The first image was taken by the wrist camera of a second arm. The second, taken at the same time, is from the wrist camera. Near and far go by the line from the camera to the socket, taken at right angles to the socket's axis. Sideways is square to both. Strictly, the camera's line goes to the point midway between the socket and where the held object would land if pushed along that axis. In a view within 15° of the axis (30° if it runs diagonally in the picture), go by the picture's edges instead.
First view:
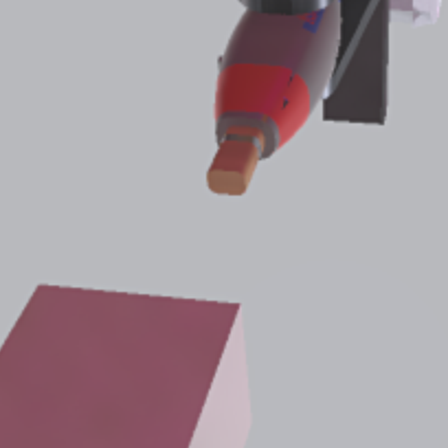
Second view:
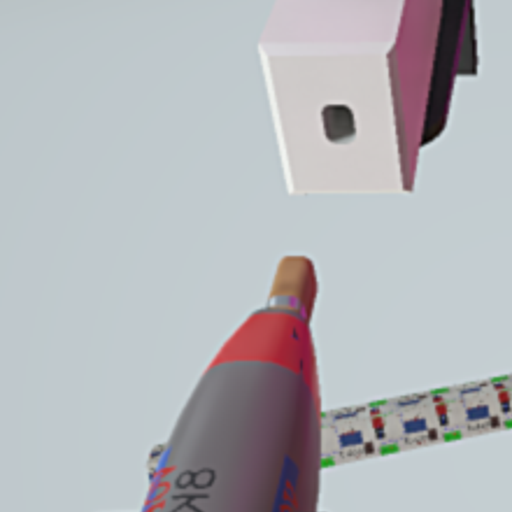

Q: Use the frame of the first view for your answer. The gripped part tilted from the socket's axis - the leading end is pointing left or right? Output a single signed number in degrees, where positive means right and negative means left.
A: 0.0
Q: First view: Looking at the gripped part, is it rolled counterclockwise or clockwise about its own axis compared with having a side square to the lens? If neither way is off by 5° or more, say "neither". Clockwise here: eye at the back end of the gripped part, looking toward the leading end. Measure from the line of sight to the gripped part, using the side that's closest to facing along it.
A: Clockwise
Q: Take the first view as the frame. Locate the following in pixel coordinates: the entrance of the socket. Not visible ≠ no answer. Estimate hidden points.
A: x=154, y=348
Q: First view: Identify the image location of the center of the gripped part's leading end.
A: x=226, y=182
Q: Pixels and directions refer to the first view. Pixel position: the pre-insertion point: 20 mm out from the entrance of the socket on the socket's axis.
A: x=207, y=225
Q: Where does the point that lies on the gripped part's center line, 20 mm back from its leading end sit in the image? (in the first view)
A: x=263, y=96
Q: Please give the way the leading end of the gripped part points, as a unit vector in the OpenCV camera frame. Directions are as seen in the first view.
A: [-0.16, 0.68, -0.71]
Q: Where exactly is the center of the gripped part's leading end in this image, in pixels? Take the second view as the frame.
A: x=298, y=275
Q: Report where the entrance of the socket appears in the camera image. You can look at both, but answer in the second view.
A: x=339, y=124
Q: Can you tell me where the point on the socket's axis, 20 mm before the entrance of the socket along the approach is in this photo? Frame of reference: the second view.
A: x=312, y=225
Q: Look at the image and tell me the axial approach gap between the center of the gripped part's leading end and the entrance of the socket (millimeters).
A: 28.3 mm
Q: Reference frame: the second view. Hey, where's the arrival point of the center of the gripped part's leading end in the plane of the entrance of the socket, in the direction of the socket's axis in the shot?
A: x=339, y=124
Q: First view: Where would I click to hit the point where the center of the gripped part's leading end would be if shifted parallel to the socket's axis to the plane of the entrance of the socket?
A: x=154, y=348
